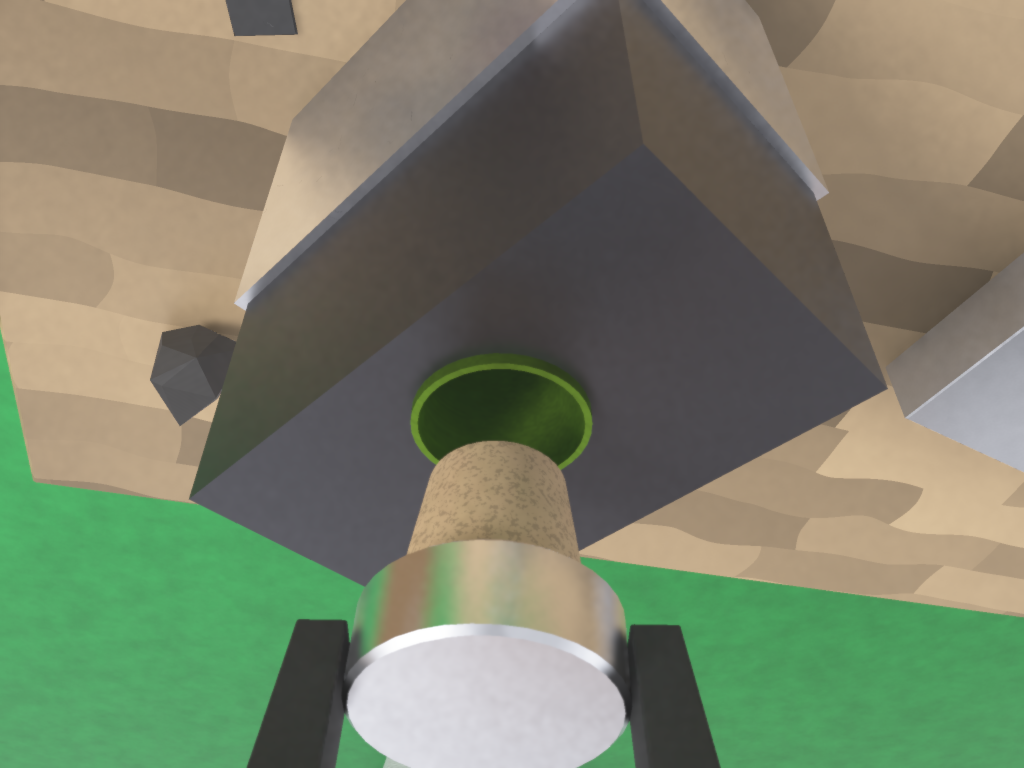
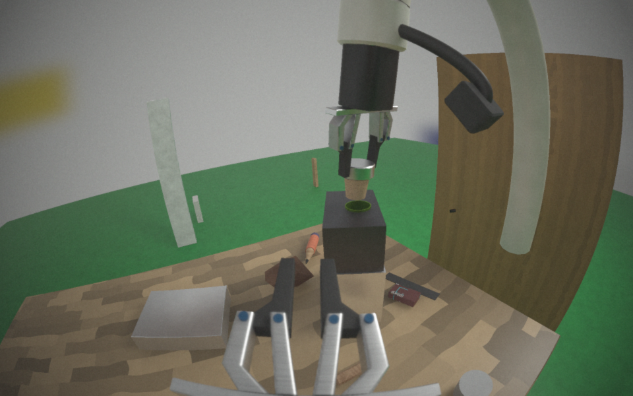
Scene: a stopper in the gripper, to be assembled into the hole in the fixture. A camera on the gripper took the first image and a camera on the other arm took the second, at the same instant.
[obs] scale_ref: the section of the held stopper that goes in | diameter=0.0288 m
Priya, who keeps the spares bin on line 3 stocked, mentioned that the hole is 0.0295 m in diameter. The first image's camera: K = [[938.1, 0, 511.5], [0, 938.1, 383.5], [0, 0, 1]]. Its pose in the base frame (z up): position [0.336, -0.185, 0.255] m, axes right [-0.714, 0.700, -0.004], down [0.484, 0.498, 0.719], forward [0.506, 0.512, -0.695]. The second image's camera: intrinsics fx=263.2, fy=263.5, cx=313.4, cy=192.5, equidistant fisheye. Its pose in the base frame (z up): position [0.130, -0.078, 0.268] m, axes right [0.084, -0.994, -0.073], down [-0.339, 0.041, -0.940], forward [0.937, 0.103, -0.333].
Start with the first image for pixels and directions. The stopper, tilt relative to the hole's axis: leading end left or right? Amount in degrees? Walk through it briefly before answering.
Leading end at x=497, y=490
30 mm back along its center line: x=489, y=640
If it were straight, that would be at x=494, y=649
The difference has a component of 4.8 px left
At about 6.72 px/mm, that's 4.8 / 6.72 = 0.7 mm
Its tail end leans asin(0.7 / 30) = 1° that way, so its leading end points right
Final answer: Right, 1°
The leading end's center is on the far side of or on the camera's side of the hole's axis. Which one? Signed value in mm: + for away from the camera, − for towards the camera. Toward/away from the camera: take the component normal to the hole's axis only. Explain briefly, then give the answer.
The first image: leading end at x=497, y=490, hole at x=501, y=427
The second image: leading end at x=355, y=196, hole at x=358, y=205
Let g be the gap along the axis, d the offset away from the first image's camera, and s the offset to the right in the first image
s ≈ -0.5 mm
In the first image it looks 10.7 mm out along the axis: 0.75 g + 0.66 d = 10.7
In the second image it looks -3.0 mm across the axis (right is positive): -0.75 d - 0.67 s = -3.0
Solving: g = 10.4 mm, d = 4.4 mm
Final answer: +4.4
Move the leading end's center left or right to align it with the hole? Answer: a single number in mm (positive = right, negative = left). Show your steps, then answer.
Leading end at x=497, y=490, hole at x=501, y=427
Gap along the axis ≈ 10.4 mm
Pushed straight in, it lands at x=498, y=443
Its miss has a component of 2.7 px left
Scale that way ≈ 5.62 px/mm
Offset = 2.7 / 5.62 = 0.5 mm
Final answer: +0.5
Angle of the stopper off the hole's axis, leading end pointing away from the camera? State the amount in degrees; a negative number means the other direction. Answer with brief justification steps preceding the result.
Leading end at x=497, y=490
30 mm back along its center line: x=489, y=640
If it were straight, that would be at x=494, y=649
The difference has a component of 8.8 px towards the camera
At about 3.32 px/mm, that's 8.8 / 3.32 = 2.7 mm
Its tail end leans asin(2.7 / 30) = 5° that way, so its leading end points away from the camera
Final answer: +5
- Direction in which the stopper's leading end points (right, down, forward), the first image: [0.03, -0.65, 0.76]
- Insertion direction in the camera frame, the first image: [0.00, -0.72, 0.69]
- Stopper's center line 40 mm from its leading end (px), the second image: x=357, y=164
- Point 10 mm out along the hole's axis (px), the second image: x=358, y=197
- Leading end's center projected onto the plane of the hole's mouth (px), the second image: x=355, y=204
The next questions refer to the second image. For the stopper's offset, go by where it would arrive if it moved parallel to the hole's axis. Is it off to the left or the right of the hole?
left
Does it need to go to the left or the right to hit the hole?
right
